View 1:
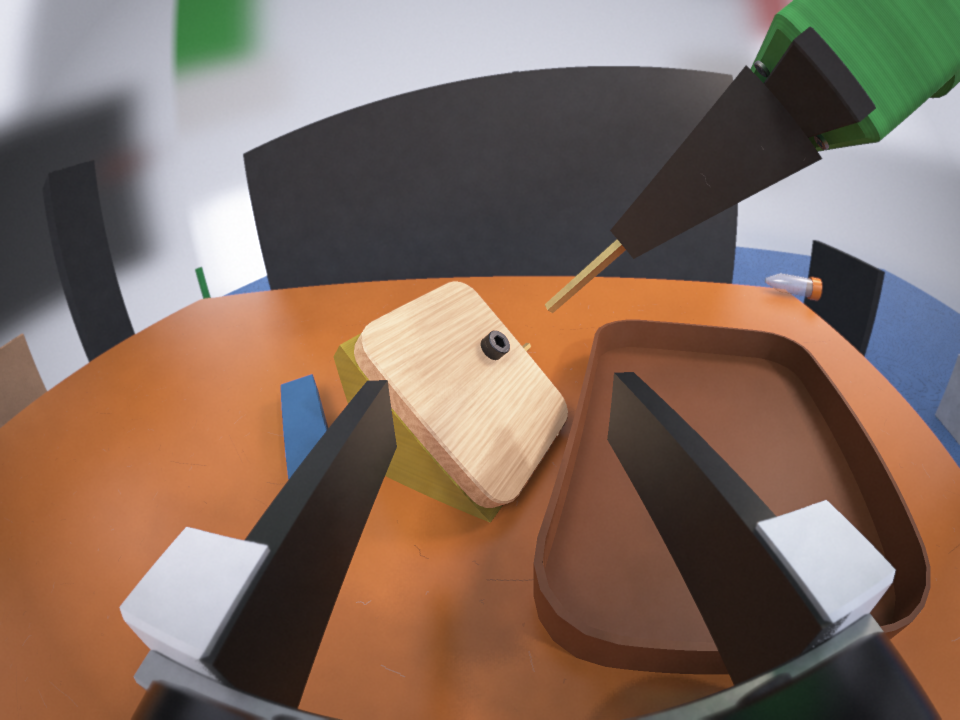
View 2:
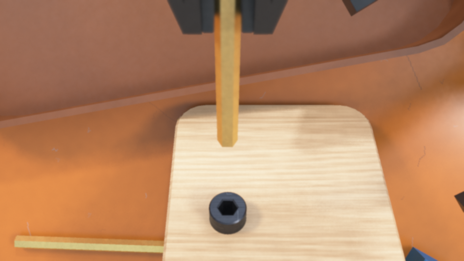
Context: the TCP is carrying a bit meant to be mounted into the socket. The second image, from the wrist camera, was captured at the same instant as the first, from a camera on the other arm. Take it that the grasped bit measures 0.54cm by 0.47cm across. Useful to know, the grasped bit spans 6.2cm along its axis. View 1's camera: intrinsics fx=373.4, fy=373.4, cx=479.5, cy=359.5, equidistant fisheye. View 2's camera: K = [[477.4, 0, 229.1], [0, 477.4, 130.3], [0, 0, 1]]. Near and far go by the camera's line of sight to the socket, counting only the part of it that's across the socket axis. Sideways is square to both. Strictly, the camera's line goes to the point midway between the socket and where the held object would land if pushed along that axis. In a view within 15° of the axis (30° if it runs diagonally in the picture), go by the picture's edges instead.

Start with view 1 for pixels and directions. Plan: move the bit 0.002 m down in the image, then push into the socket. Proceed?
Not yet. That move goes the wrong way. Shift the bit 0.002 m up in the image. Then push it straight in.
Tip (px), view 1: (549, 308)
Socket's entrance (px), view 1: (500, 341)
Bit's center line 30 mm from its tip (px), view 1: (604, 259)
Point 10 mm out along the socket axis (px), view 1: (514, 329)
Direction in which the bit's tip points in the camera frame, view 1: [-0.54, 0.49, 0.68]
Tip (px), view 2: (227, 140)
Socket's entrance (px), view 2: (227, 207)
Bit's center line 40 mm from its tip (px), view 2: (227, 18)
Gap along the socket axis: 0.029 m
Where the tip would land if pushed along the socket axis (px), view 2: (227, 200)
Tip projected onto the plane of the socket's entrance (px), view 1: (503, 345)
